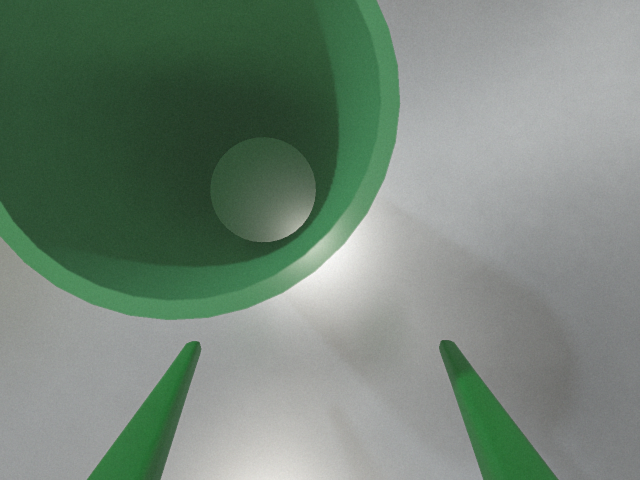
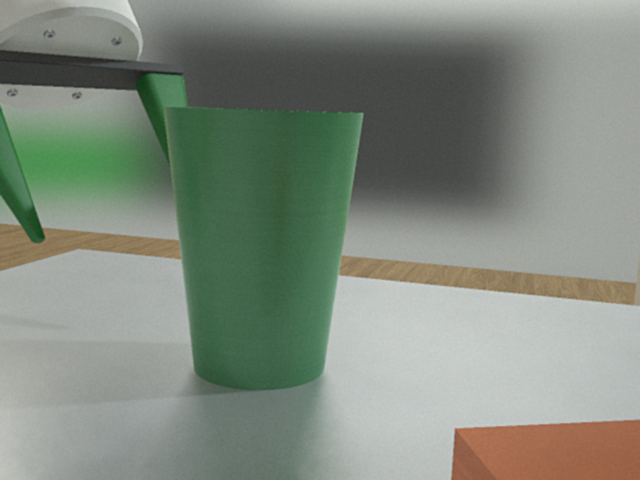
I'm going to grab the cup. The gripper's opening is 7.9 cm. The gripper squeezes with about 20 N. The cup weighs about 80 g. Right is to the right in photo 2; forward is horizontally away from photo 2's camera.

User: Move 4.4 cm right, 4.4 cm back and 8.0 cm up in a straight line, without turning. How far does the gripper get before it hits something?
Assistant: About 3.9 cm
